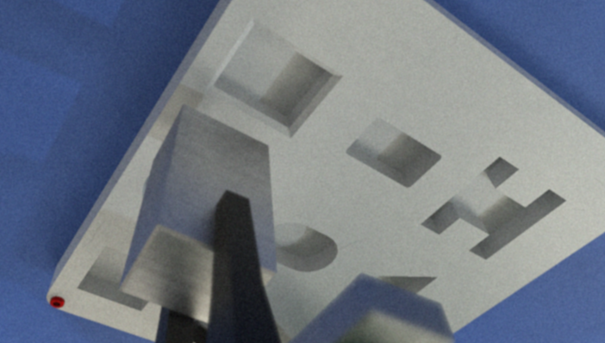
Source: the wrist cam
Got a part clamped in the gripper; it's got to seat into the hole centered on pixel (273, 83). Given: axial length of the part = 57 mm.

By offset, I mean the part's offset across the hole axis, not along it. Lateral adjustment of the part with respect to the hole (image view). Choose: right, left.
Right

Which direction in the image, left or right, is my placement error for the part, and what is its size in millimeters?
Left, 20 mm

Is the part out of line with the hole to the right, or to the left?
left

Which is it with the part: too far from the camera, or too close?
Too far from the camera, 16 mm.

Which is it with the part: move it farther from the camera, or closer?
Move it closer to the camera, 16 mm.

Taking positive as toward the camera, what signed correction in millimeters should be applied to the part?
+16 mm

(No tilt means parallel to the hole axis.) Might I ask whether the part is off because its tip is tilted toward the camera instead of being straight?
No

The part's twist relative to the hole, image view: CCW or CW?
CCW

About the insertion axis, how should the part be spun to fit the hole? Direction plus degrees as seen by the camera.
CW 4°

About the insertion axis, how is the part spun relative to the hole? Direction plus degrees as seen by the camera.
CCW 4°
